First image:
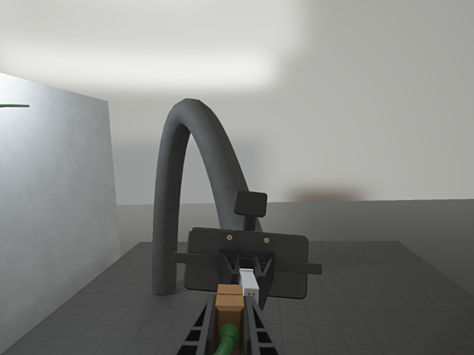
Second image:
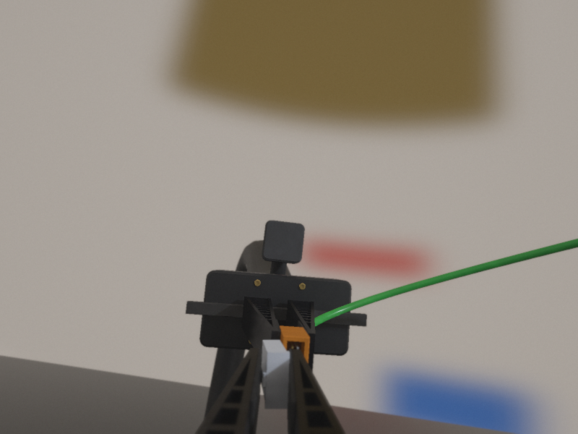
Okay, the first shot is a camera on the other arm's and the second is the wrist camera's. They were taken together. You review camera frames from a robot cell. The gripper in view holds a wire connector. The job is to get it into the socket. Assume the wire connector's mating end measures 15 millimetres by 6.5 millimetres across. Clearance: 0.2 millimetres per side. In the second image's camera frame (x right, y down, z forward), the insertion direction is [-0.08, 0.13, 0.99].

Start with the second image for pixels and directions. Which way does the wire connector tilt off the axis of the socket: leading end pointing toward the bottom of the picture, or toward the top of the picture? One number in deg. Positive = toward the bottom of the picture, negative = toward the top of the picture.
1
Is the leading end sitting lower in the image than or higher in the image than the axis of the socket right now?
Higher
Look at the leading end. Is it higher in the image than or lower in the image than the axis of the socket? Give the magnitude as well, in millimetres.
1.0 mm higher
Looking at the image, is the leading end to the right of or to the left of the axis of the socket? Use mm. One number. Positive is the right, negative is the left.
-9.2
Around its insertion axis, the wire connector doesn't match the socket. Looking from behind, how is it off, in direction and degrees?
Counter-clockwise by 2°
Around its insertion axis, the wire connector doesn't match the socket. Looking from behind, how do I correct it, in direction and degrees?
Clockwise by 2°
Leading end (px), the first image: (250, 305)
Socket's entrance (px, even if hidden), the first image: (229, 305)
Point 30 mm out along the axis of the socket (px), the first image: (230, 282)
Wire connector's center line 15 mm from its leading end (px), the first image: (247, 292)
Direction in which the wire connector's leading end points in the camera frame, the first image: [0.07, 0.01, -1.00]
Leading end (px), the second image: (270, 360)
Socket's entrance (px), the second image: (294, 362)
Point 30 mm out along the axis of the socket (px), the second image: (304, 389)
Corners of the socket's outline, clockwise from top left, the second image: (287, 340), (305, 341), (302, 384), (283, 383)
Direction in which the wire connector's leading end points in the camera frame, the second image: [-0.14, 0.15, 0.98]
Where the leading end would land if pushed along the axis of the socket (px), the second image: (270, 360)
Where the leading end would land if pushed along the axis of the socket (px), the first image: (250, 305)
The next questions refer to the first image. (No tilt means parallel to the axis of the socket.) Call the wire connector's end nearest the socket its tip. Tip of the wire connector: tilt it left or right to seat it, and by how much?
Left by 3°
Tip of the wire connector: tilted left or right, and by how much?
Right by 3°
